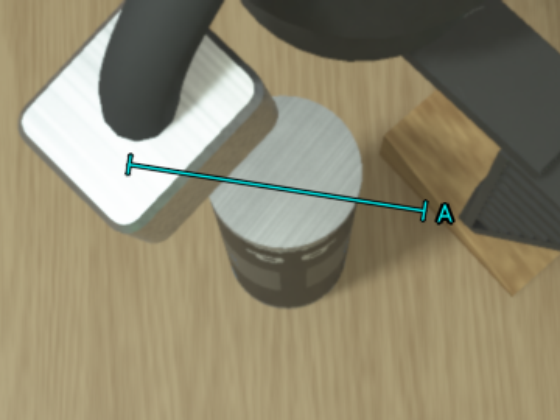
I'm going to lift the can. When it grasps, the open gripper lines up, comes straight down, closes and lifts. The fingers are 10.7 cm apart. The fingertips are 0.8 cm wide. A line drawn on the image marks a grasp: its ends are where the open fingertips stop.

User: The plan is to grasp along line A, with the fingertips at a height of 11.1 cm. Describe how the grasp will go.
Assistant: It's held firmly, and lifts cleanly.
